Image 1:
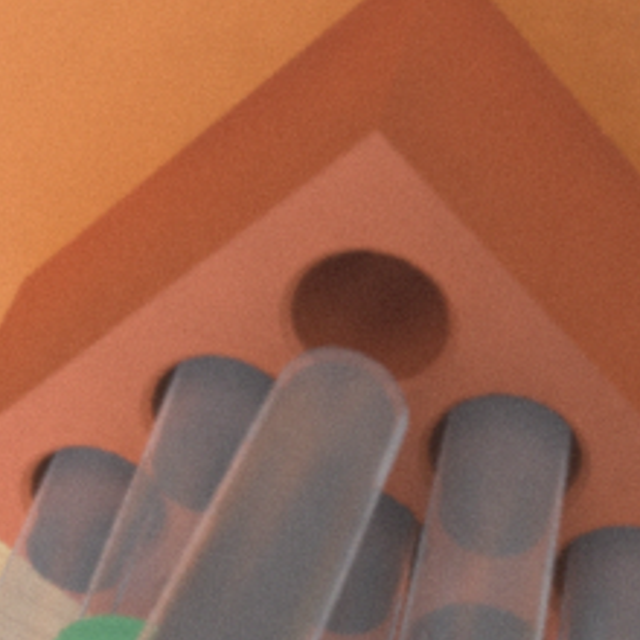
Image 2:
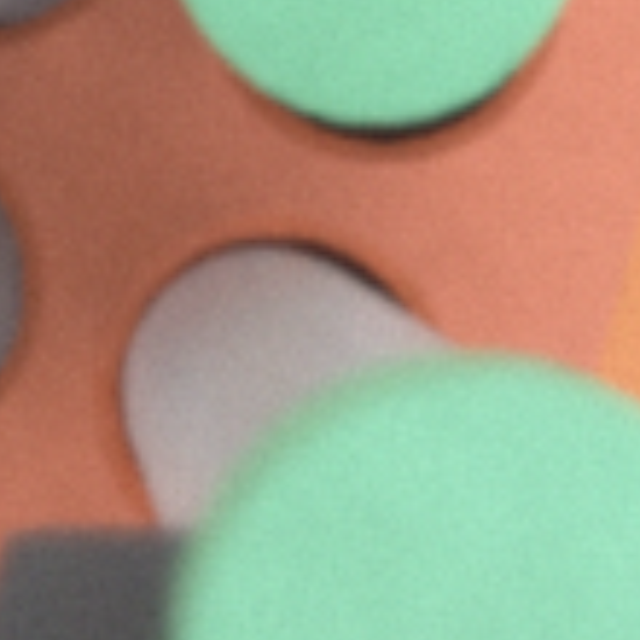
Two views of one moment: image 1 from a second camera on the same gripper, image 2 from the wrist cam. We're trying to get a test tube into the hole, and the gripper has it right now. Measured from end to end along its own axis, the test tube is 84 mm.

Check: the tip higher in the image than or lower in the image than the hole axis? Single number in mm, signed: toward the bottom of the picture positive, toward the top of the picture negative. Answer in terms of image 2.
-1.0

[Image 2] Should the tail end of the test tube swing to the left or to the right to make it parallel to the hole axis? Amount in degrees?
7 degrees left

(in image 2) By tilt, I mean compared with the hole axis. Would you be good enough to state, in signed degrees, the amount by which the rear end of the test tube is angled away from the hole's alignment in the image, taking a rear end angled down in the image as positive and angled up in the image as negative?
+2°
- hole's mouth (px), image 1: (367, 325)
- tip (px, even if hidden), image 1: (342, 403)
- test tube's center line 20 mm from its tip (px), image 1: (288, 517)
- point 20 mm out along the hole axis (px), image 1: (333, 446)
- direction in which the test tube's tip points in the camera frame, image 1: [0.30, -0.63, 0.72]
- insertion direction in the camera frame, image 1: [0.22, -0.71, 0.67]
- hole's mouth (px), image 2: (272, 395)
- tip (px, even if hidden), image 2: (262, 389)
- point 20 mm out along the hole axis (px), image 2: (256, 418)
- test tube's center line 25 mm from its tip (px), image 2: (306, 443)
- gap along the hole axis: 12.2 mm
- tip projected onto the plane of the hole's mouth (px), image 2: (272, 376)
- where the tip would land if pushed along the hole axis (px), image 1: (363, 331)
